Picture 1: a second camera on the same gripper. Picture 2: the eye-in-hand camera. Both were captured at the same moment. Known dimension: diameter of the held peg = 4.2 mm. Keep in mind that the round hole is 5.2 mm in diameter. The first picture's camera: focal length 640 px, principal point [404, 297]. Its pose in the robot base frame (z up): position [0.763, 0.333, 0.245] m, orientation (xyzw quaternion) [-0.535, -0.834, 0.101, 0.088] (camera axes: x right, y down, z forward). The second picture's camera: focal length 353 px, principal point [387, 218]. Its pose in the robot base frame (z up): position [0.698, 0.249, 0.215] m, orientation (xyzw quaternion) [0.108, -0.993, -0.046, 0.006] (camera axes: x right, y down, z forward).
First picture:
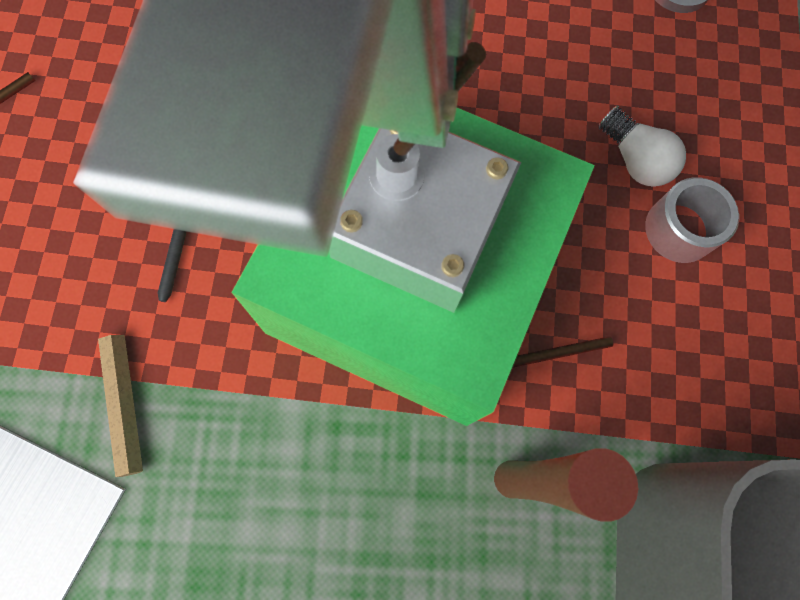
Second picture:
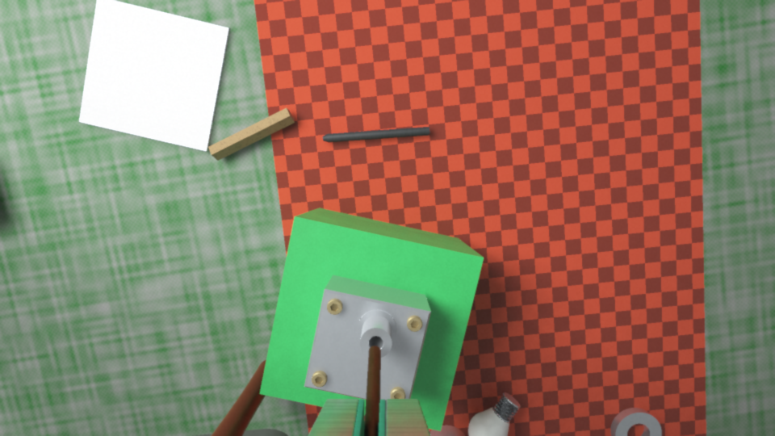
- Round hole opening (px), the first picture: [398, 153]
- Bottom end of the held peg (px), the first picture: [401, 147]
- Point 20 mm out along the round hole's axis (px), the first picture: [400, 111]
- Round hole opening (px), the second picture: [376, 343]
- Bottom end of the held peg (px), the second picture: [374, 350]
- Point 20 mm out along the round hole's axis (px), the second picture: [373, 373]
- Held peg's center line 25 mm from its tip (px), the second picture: [372, 416]
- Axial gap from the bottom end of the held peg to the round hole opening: 3.8 mm
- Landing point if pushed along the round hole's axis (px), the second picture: [375, 345]
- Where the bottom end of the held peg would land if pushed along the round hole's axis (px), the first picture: [400, 154]

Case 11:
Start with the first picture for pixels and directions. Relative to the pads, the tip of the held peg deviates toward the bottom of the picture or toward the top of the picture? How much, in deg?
Down, 0.4 degrees

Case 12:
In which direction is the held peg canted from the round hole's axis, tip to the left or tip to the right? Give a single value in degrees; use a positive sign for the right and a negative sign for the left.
-17.0

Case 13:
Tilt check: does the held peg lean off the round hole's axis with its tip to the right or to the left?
Left

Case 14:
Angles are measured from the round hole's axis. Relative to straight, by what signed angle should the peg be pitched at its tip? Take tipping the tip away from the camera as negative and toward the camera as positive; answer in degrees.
+2.4°

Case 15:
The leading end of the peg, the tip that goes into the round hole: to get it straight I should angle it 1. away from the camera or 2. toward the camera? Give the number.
2
